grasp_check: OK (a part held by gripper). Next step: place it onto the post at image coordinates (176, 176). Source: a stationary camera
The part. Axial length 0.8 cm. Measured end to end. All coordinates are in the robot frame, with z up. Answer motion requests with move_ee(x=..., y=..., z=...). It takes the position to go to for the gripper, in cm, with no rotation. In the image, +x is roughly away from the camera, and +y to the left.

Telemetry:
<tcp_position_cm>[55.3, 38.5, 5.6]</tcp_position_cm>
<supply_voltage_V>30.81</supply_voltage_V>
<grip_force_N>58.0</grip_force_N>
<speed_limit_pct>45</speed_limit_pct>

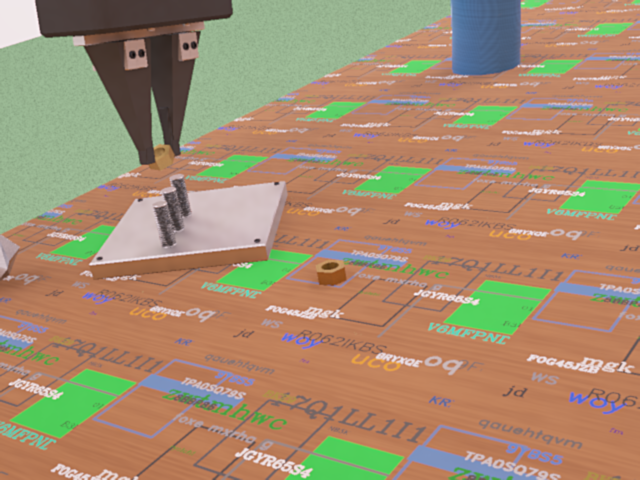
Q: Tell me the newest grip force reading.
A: 58.0 N

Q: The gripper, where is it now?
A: [55.3, 38.5, 5.6]
